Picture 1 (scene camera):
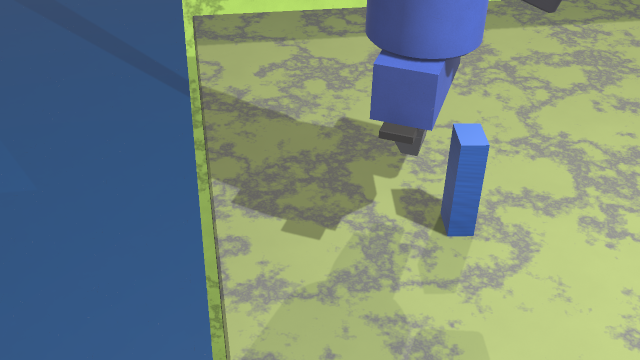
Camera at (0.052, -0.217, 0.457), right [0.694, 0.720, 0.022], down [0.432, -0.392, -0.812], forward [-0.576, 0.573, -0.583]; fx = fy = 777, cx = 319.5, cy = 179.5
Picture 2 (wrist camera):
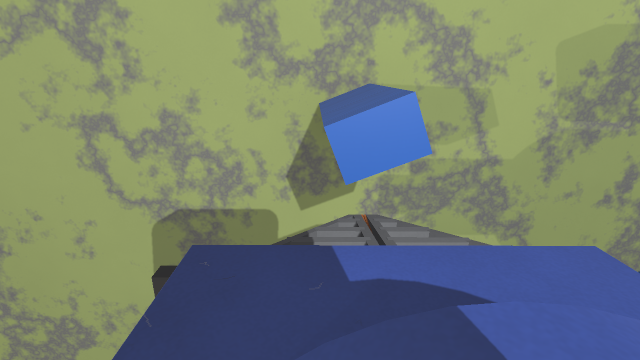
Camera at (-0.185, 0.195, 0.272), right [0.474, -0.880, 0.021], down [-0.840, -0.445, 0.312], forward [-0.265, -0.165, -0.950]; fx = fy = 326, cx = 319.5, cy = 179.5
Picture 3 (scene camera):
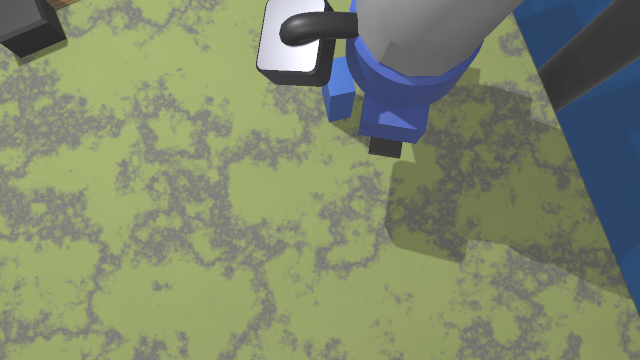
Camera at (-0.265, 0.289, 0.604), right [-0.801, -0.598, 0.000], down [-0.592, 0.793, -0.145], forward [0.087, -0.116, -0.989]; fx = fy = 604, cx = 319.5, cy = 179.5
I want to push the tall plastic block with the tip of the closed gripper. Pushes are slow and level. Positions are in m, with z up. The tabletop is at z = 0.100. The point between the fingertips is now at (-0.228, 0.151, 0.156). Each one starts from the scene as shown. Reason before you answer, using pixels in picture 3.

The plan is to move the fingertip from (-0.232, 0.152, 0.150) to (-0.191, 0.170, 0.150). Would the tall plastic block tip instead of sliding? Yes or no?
Center of mass: (337, 91)
Path: (391, 99) to (334, 86)
The push is 0.050 m up, and the edge of the base is 0.011 m past the center of mass.
Tipping takes table friction over about 0.2, and most tables have more.
Answer: Yes

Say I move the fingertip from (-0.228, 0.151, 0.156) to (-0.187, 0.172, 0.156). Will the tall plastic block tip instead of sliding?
Center of mass: (337, 91)
Path: (389, 92) to (329, 83)
The push is 0.056 m up, and the edge of the base is 0.011 m past the center of mass.
Tipping takes table friction over about 0.2, and most tables have more.
Answer: Yes.
